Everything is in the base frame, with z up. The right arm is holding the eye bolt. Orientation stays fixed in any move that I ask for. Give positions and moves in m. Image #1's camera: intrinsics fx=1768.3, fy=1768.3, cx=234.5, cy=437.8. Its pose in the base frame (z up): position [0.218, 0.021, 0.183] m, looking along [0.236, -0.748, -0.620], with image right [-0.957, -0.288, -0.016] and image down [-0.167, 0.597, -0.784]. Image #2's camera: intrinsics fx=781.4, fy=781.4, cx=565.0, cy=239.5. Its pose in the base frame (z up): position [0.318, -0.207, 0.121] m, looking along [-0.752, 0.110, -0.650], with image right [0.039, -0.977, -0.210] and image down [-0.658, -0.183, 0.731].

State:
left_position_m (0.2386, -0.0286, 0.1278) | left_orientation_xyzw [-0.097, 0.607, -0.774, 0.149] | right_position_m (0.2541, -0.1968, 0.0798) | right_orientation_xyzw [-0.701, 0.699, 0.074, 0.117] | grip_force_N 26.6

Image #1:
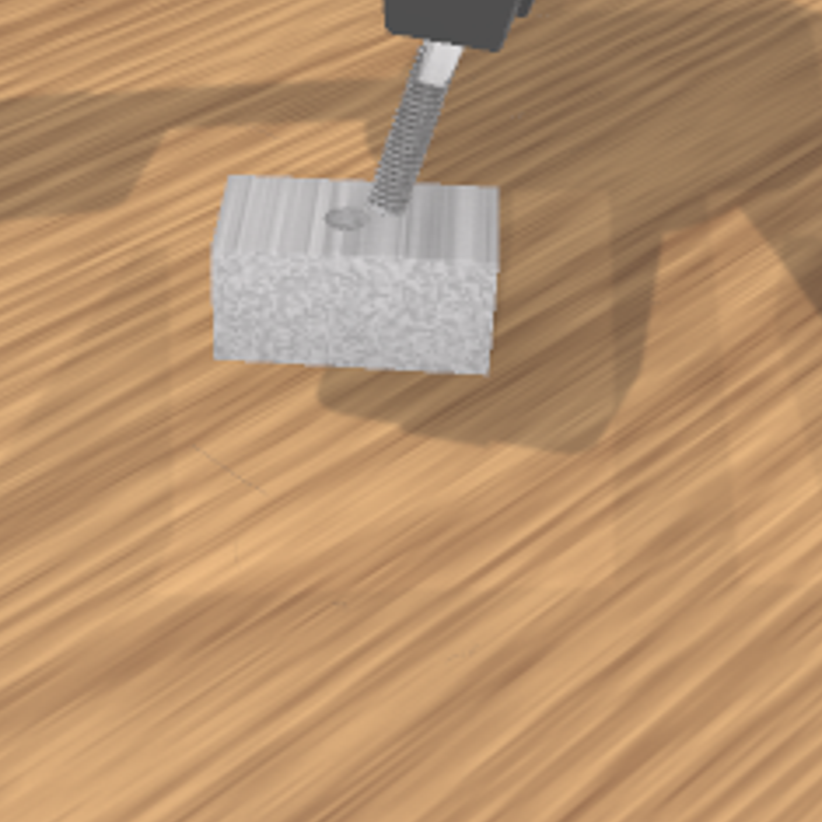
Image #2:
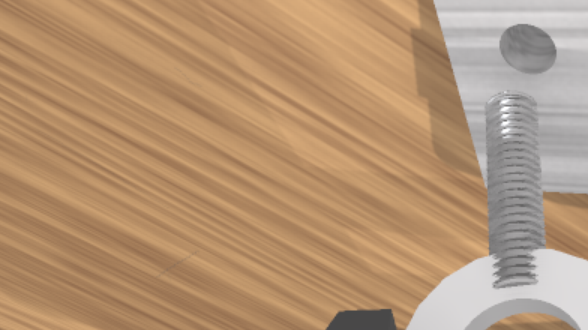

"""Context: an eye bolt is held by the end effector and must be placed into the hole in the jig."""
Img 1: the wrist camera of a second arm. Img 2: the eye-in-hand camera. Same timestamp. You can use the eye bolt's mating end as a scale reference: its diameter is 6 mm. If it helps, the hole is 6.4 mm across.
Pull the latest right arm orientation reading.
[-0.701, 0.699, 0.074, 0.117]
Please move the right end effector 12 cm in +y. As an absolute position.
(0.2541, -0.0768, 0.0798)
